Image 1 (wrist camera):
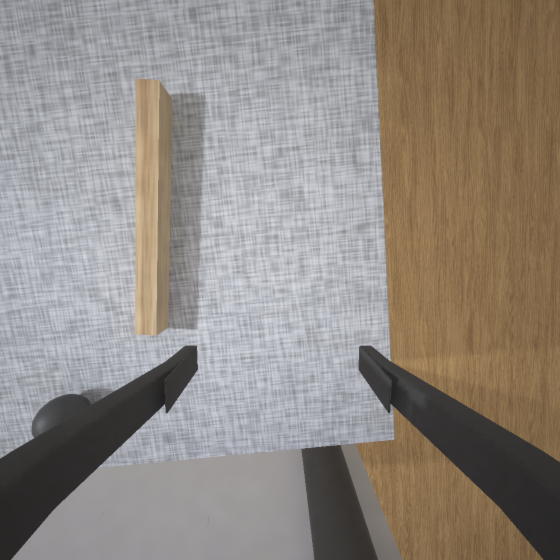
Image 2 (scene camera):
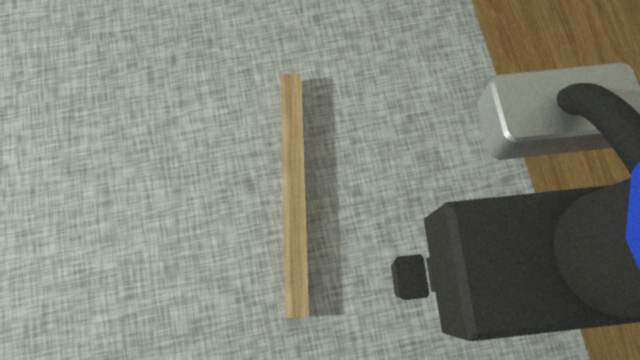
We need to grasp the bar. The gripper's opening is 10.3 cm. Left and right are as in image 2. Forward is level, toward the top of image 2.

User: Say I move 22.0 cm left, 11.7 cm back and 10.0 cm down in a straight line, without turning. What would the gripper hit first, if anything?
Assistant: Nothing
